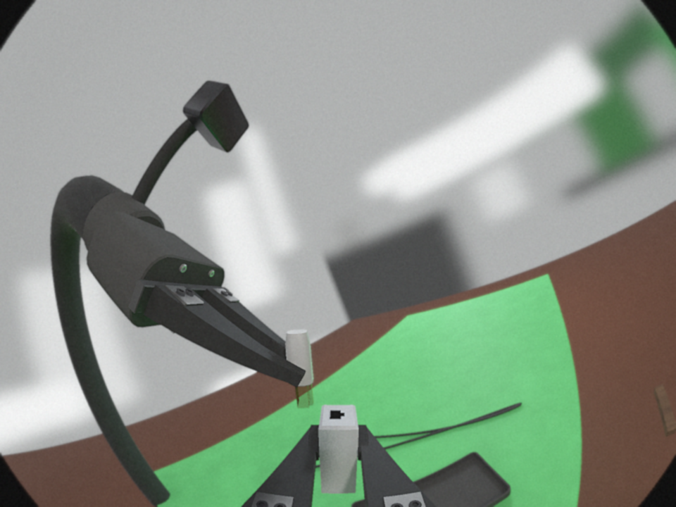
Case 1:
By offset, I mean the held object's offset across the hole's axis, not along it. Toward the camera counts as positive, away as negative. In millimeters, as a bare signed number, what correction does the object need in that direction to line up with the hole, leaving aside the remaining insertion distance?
-5

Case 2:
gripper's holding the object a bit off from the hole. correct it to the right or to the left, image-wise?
to the right

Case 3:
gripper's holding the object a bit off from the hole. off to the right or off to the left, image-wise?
to the left

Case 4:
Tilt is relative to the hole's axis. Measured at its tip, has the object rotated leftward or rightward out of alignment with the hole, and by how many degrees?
Rightward, 4°
